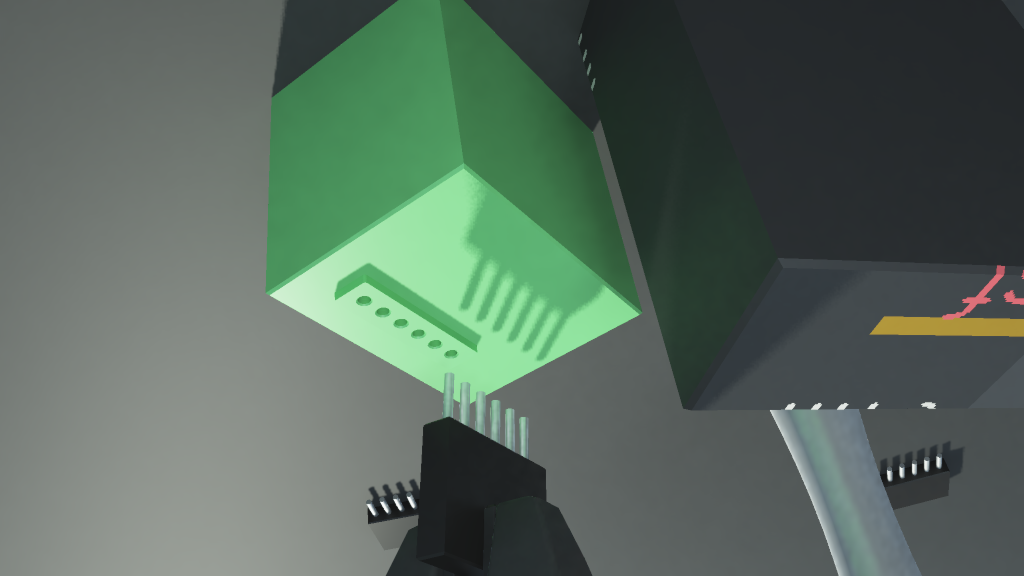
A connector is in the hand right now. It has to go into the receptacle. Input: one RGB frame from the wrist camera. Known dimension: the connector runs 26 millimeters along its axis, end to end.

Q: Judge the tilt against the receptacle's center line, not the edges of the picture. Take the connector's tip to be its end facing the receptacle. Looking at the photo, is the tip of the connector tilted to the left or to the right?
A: To the right.
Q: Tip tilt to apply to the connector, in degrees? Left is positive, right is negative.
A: +8°
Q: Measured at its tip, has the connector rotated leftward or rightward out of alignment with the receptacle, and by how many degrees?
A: Rightward, 8°
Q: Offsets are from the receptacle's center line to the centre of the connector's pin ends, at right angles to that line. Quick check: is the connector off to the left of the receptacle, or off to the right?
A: It's off to the right.
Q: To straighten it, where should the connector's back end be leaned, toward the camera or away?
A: It should be leaned toward the camera.
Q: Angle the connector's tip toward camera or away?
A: away
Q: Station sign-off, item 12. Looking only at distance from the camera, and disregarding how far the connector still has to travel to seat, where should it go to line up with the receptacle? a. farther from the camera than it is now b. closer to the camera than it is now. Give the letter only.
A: b
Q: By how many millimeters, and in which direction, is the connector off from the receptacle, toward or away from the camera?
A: 13.7 mm away from the camera
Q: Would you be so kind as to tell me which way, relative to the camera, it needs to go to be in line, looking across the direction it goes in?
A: Toward the camera
